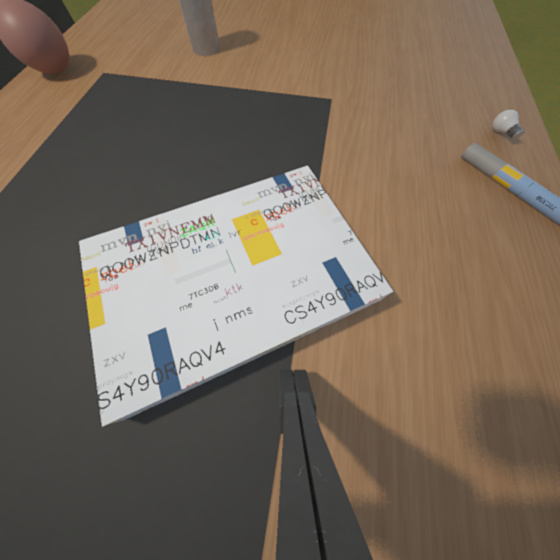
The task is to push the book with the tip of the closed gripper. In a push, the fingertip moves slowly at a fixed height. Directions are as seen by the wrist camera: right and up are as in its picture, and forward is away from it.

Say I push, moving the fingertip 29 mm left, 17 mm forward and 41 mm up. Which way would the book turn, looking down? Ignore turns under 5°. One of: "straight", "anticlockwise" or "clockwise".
straight

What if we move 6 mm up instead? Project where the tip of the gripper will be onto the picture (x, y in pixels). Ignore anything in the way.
(293, 371)
